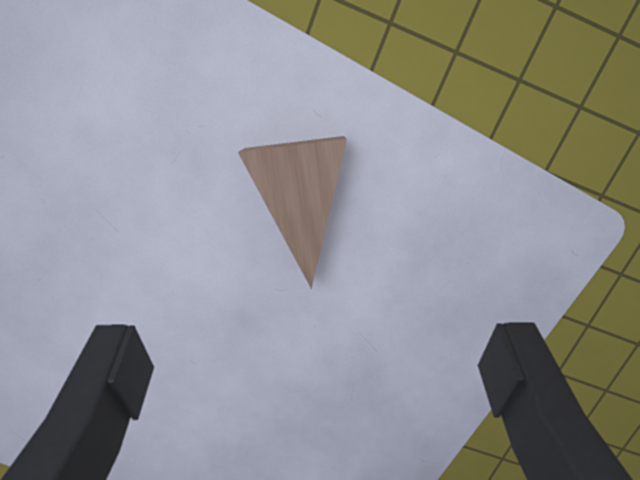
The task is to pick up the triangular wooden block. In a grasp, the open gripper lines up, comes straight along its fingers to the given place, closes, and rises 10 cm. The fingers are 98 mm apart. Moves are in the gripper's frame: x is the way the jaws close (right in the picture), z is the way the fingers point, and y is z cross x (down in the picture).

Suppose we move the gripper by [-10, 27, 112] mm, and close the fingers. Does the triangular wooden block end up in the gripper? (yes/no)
yes

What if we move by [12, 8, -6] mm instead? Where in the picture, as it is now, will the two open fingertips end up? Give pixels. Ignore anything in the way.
[188, 380] and [525, 378]

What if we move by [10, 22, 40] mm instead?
[215, 290] and [465, 289]

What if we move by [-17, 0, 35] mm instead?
[126, 259] and [408, 258]
